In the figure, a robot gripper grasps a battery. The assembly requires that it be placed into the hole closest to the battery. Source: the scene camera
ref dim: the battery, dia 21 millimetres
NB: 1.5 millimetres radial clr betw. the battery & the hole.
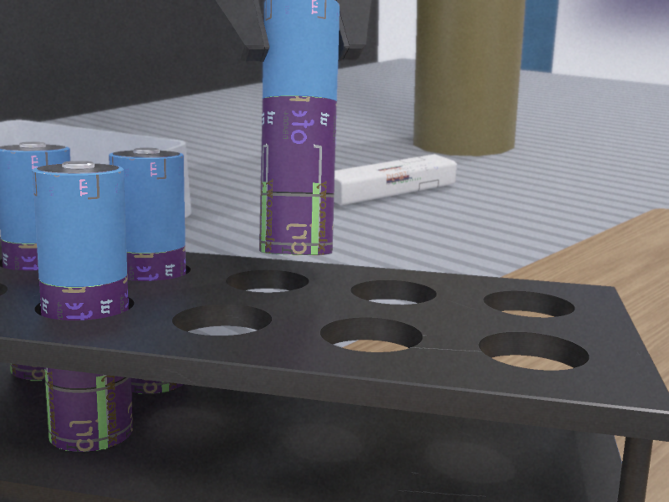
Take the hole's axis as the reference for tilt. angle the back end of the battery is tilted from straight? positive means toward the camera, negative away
-9°

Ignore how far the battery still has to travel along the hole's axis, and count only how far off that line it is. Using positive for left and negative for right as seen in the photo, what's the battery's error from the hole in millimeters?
-8 mm

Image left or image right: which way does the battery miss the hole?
Image right
